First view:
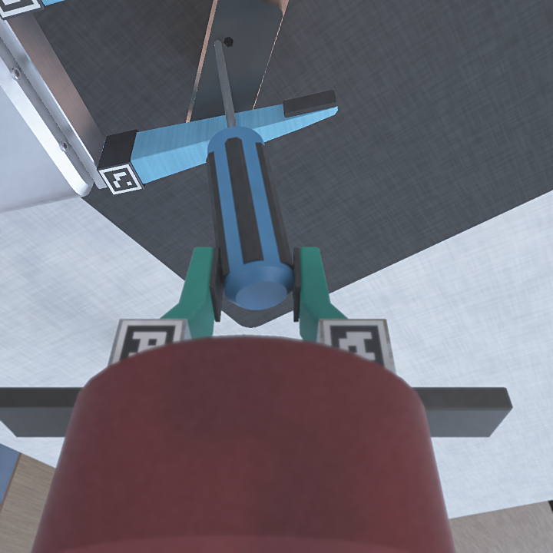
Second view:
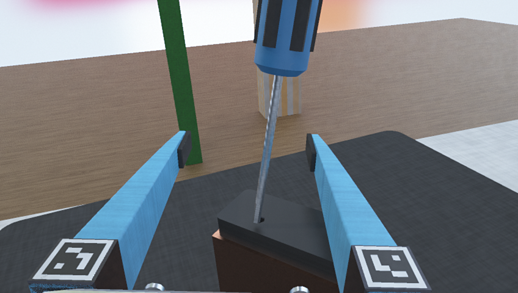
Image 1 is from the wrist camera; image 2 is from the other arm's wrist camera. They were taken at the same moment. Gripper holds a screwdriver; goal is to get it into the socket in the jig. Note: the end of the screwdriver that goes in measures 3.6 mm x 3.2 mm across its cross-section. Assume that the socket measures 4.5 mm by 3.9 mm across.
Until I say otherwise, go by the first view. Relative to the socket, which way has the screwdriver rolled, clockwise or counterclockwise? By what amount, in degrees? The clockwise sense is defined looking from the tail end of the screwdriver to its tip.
Hard to tell from this view: probably between 1° counterclockwise and 30° counterclockwise. I'd look again from closer, or from another side.
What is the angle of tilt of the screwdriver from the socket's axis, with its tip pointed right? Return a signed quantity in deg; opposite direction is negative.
-10
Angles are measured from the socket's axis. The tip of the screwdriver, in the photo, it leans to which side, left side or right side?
left
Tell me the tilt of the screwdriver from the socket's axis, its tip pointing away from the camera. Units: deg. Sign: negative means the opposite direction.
-7
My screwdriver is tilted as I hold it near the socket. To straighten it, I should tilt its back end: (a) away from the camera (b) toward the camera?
b
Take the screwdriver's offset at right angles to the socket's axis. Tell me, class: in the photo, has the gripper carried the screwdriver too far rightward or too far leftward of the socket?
It has carried it too far leftward.
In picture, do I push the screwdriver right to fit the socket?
Yes
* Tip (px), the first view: (217, 43)
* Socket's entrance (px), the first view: (228, 42)
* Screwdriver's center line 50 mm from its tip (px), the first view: (229, 112)
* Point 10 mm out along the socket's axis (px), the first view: (227, 50)
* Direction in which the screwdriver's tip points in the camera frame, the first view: [-0.16, -0.81, 0.56]
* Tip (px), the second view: (256, 221)
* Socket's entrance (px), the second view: (259, 219)
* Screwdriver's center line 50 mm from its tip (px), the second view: (272, 119)
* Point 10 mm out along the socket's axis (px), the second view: (258, 202)
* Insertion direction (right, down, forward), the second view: [0.05, 0.89, 0.45]
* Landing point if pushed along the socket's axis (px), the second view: (256, 225)
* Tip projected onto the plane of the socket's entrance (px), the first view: (218, 41)
